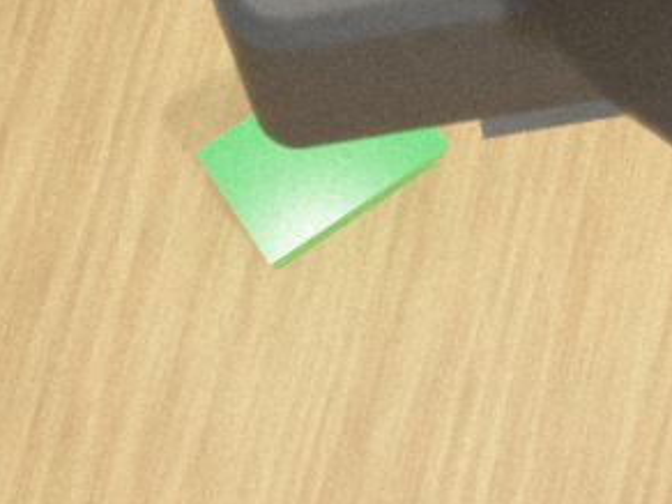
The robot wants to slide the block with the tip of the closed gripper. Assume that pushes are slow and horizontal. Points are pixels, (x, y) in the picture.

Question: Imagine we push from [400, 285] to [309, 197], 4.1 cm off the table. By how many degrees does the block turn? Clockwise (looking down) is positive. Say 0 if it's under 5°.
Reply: 21
